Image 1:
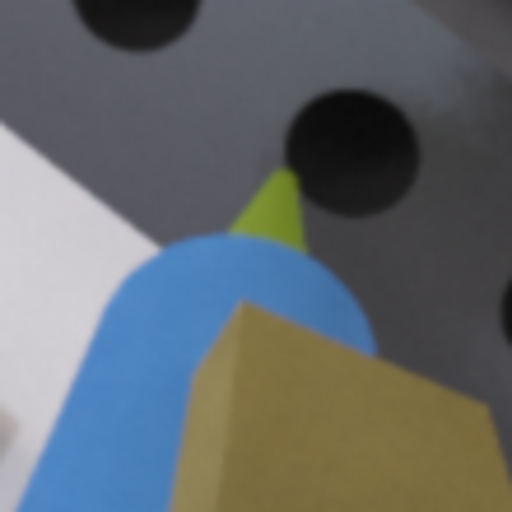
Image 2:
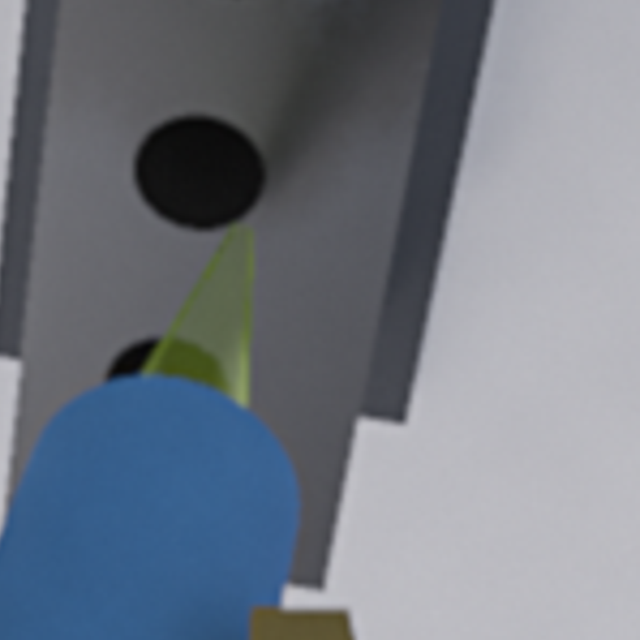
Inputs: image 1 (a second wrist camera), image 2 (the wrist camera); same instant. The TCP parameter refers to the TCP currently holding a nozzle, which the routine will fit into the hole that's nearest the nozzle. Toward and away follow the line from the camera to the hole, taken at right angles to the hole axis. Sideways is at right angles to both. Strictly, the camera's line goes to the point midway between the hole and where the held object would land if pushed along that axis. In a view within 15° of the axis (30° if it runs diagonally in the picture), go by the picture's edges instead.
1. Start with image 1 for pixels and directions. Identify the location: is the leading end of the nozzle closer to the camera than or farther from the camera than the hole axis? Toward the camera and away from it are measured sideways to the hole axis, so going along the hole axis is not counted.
Farther
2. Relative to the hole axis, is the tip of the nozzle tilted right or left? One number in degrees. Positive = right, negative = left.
-5
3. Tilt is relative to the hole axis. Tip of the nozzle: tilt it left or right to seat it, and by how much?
Right by 5°
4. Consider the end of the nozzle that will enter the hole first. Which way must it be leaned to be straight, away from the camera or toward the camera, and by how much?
Toward the camera, 2°
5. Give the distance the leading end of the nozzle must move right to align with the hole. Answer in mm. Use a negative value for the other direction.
3.9
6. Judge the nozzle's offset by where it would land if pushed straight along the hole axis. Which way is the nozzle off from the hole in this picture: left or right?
left
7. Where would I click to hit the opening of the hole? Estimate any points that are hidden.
(351, 153)
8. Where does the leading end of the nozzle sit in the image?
(282, 182)
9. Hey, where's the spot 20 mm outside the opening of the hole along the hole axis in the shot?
(314, 229)
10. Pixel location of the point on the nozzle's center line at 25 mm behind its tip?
(255, 286)
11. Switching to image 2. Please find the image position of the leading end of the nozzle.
(241, 235)
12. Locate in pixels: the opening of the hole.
(199, 173)
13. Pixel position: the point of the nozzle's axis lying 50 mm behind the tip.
(139, 574)
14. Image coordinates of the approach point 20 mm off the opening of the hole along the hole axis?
(172, 297)
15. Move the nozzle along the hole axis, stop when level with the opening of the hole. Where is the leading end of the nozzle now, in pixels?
(244, 213)
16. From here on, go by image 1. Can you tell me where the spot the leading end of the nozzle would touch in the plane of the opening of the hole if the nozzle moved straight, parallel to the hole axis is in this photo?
(290, 169)
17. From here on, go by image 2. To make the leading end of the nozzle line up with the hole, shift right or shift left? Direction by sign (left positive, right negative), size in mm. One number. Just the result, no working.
4.5
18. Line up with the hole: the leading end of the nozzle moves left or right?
Left
